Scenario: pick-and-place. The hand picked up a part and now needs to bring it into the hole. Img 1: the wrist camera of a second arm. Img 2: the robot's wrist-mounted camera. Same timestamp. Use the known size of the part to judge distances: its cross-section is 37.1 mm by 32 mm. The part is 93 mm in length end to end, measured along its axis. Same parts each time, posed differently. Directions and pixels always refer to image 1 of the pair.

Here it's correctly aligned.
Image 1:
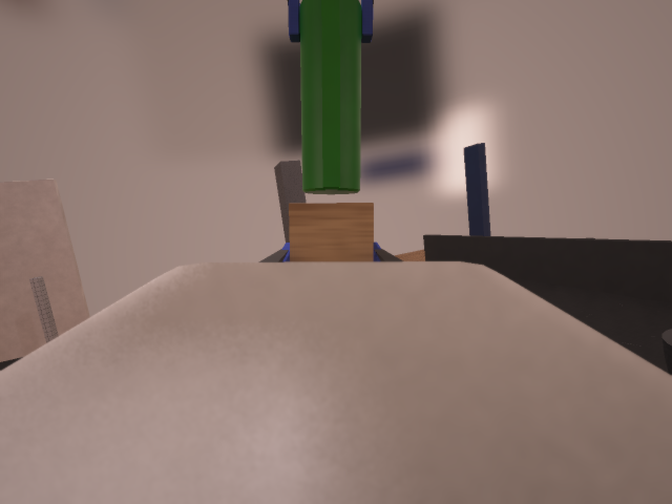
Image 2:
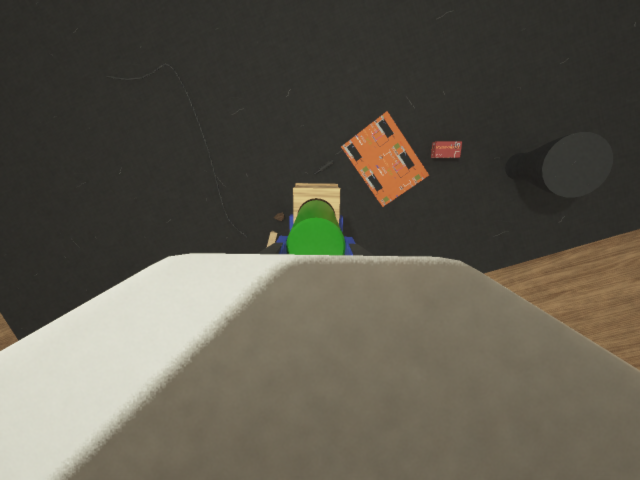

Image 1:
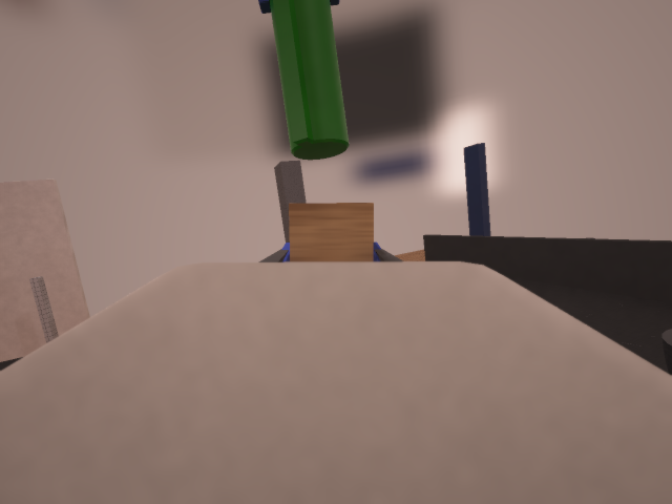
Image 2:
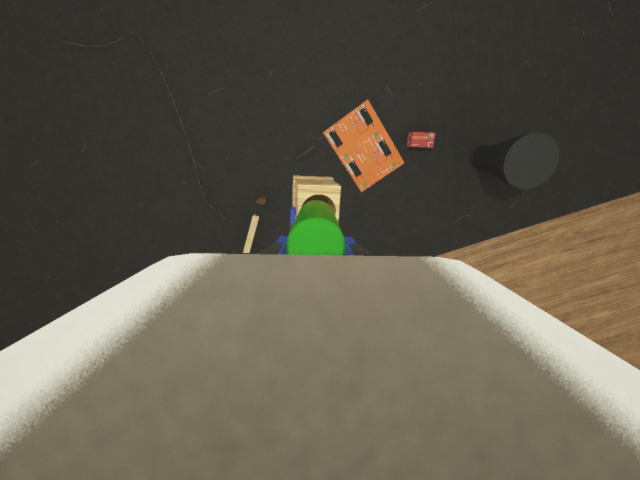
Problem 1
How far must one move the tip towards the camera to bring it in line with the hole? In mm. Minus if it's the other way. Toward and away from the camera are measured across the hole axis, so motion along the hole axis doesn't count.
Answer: +1

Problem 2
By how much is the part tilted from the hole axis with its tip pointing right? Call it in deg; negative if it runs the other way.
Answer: +8

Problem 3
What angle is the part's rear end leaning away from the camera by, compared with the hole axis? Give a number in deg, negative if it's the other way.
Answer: +5

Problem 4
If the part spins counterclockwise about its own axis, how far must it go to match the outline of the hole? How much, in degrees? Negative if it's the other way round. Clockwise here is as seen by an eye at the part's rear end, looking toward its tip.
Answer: +25
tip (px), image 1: (320, 151)
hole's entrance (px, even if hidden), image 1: (331, 204)
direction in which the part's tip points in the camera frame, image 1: [0.14, 0.99, 0.04]
